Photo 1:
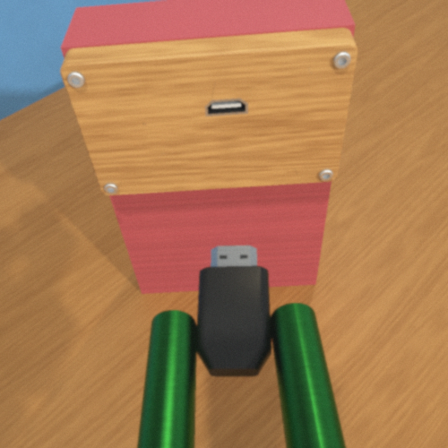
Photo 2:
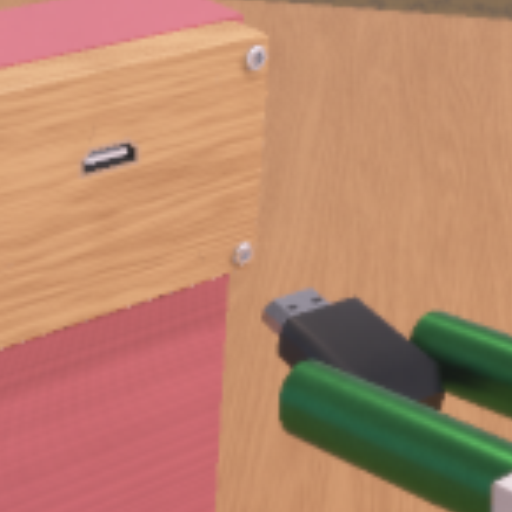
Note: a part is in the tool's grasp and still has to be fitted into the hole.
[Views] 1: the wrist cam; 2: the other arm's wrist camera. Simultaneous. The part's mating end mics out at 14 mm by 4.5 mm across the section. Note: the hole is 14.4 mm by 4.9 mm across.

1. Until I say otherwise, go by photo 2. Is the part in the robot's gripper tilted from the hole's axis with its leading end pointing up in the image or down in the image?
up
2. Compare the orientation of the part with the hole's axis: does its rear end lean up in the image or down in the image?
down
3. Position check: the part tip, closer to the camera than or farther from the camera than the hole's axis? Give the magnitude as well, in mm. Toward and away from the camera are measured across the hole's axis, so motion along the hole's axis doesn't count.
farther, 5.2 mm
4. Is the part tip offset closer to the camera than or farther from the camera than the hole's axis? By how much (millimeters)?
farther, 5.2 mm
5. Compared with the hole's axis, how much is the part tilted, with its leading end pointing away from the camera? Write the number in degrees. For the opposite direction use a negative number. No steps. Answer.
-3
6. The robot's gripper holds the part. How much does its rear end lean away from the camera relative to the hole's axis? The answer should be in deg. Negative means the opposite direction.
+3
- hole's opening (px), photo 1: (226, 107)
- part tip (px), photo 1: (233, 249)
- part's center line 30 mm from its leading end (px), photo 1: (233, 340)
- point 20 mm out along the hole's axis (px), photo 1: (228, 139)
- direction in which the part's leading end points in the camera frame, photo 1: [0.02, -0.85, 0.53]
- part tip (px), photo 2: (289, 301)
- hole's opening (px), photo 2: (109, 157)
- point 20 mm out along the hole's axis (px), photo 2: (161, 187)
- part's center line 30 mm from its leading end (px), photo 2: (385, 385)
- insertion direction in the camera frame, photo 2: [-0.60, -0.46, 0.65]
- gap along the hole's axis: 63.9 mm
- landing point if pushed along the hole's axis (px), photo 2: (109, 190)
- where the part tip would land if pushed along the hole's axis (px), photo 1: (227, 125)
